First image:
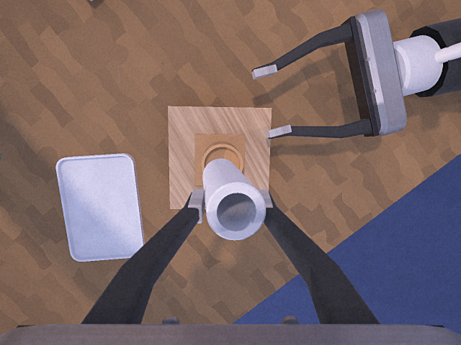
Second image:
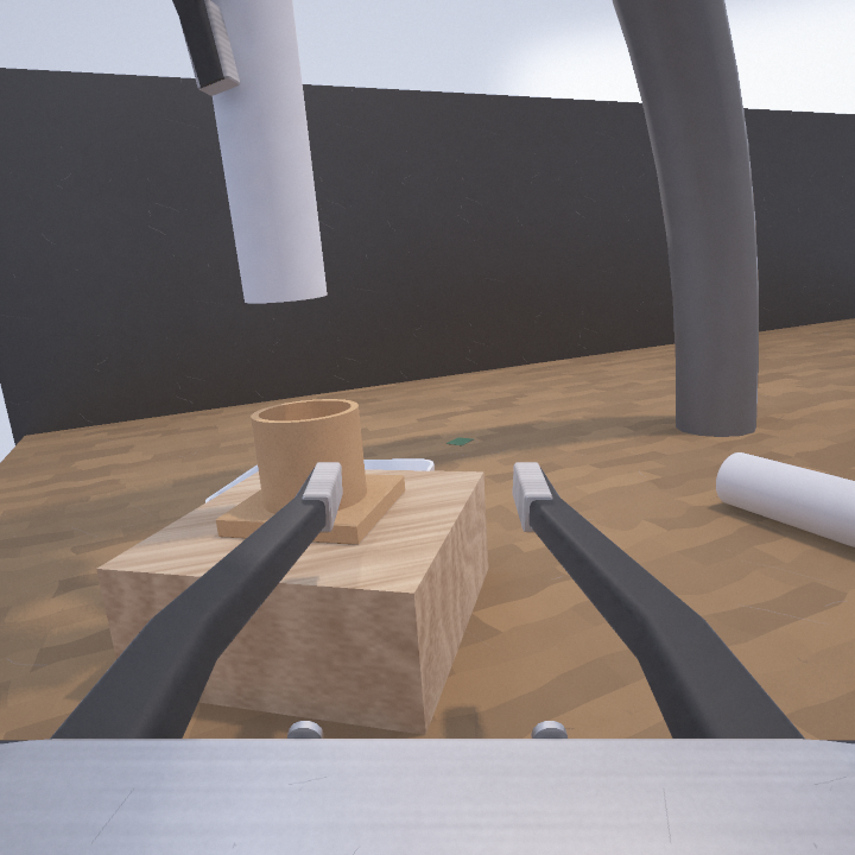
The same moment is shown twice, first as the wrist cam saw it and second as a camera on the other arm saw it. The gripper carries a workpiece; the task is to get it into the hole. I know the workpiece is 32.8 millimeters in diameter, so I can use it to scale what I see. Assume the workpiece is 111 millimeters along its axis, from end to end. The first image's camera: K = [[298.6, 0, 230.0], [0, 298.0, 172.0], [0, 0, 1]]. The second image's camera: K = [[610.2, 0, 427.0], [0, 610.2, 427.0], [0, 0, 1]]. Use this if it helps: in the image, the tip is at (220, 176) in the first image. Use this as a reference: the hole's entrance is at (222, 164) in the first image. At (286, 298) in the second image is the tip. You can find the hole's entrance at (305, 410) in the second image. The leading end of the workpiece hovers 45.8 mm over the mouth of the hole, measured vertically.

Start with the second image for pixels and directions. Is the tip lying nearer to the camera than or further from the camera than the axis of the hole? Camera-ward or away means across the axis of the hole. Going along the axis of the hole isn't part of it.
further
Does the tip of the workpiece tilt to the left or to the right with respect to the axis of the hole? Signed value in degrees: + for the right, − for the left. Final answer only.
1
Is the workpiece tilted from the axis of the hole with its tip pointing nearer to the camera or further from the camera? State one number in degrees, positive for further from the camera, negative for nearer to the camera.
4
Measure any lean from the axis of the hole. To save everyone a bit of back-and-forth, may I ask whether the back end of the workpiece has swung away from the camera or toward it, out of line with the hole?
Toward
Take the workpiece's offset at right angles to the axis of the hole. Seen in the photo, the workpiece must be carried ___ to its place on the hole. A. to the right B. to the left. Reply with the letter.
A
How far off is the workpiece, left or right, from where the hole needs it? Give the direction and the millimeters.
2.1 mm left
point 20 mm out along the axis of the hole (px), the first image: (222, 167)
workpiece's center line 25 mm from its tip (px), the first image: (223, 181)
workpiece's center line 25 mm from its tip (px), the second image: (277, 233)
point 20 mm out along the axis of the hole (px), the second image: (299, 362)
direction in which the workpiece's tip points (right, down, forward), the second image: [0.07, 0.95, 0.30]
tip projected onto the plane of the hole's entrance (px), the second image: (300, 408)
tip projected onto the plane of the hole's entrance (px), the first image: (220, 168)
